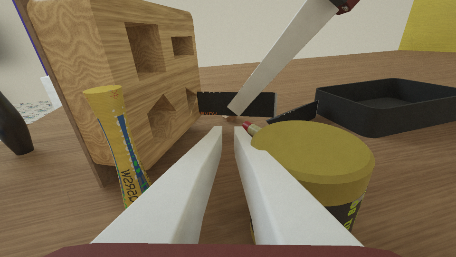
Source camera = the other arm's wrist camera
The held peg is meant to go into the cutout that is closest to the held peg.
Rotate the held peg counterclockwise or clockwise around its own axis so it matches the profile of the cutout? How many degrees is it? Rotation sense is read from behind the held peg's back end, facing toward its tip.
0°
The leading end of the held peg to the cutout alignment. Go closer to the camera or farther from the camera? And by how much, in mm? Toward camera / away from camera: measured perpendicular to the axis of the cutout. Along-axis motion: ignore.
Hard to tell from this view: somewhere between 8 mm closer and 4 mm farther. A closer look or another angle would help.
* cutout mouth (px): [191, 100]
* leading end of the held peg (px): [200, 101]
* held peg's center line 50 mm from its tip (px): [244, 102]
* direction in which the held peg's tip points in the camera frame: [-0.97, -0.06, 0.24]
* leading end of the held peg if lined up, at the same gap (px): [199, 100]
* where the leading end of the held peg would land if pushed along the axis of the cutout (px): [191, 100]
